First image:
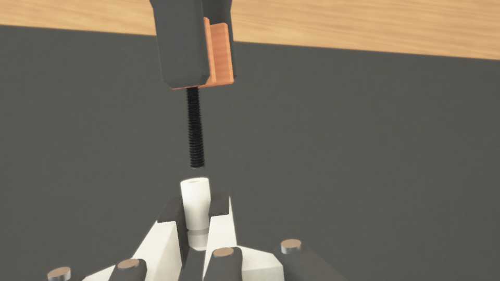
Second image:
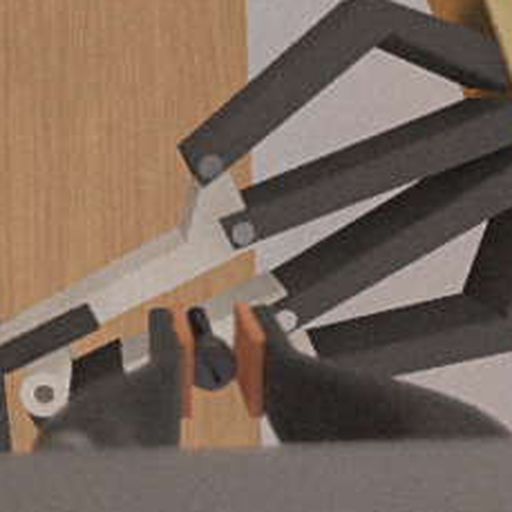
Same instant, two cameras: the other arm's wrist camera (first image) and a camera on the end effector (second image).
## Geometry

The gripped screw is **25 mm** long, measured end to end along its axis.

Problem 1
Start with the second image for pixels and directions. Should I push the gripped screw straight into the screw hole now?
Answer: Not yet. Tilt the gripped screw's rear end 3.2° away from the camera, pivoting on its tip. Shift the gripped screw 28.8 mm left and 20.8 mm away from the camera. Then push it straight in.

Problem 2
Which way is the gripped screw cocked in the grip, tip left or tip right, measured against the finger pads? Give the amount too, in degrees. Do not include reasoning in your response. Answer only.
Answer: right, 1.0°
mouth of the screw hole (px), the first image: x=194, y=181
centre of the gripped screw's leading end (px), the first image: x=197, y=167
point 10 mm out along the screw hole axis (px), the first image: x=190, y=152
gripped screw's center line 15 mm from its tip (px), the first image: x=193, y=108
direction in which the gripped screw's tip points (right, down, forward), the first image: [0.05, 0.99, 0.12]
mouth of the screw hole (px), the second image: x=43, y=394
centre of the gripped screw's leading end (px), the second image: x=195, y=316
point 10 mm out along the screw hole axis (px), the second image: x=38, y=419
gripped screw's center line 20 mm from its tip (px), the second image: x=207, y=355
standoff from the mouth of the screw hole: 10.6 mm
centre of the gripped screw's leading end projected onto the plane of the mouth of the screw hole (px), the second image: x=189, y=296
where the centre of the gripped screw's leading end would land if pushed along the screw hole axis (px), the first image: x=202, y=207
